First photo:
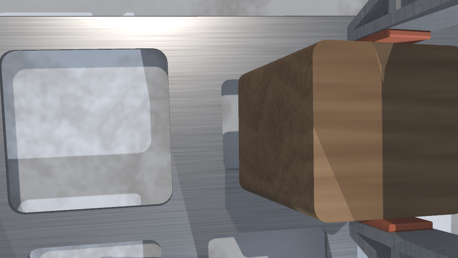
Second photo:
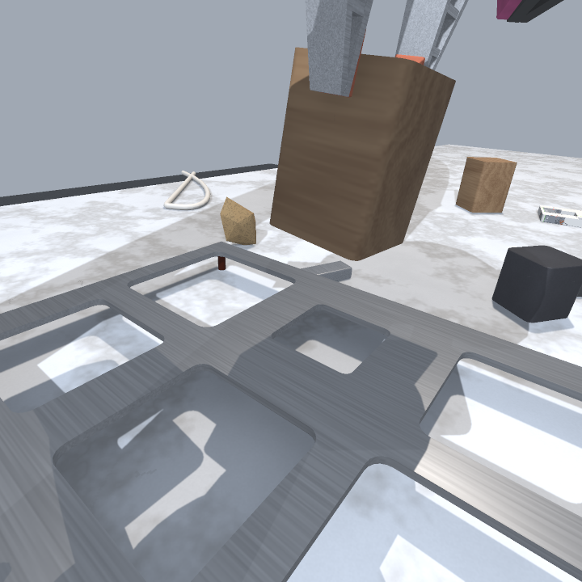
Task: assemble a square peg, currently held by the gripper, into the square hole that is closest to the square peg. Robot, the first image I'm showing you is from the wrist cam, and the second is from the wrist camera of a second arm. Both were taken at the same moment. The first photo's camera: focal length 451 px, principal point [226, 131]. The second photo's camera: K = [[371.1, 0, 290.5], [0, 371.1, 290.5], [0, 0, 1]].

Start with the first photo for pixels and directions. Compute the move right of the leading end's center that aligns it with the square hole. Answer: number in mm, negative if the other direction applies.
2
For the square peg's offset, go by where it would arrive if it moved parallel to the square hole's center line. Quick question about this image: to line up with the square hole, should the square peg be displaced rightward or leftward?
It should be displaced rightward.
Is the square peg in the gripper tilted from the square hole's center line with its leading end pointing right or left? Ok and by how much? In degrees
6° left
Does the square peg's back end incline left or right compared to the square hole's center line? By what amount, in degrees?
6° right
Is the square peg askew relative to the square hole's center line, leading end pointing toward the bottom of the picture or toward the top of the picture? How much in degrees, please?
4° down
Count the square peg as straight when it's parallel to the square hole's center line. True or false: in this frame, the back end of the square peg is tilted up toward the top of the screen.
True
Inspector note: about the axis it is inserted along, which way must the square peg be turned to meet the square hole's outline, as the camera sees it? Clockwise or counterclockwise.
counterclockwise
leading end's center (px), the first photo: [293, 131]
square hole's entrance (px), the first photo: [266, 123]
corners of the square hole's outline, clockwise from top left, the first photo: [221, 79], [308, 77], [309, 165], [223, 170]
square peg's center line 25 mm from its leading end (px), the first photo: [330, 131]
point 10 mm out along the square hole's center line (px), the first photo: [272, 125]
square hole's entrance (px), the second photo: [331, 333]
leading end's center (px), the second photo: [337, 232]
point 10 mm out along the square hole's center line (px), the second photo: [333, 313]
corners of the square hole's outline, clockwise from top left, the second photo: [267, 336], [319, 302], [393, 331], [347, 376]
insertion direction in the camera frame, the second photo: [-0.04, 0.89, 0.46]
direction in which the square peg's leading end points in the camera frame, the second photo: [-0.17, 0.87, 0.46]
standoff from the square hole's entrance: 43 mm
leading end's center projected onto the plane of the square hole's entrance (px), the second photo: [327, 332]
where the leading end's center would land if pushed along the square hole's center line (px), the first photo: [262, 124]
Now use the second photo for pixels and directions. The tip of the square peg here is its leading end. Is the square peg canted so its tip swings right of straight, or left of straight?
Left
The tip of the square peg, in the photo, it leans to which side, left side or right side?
left
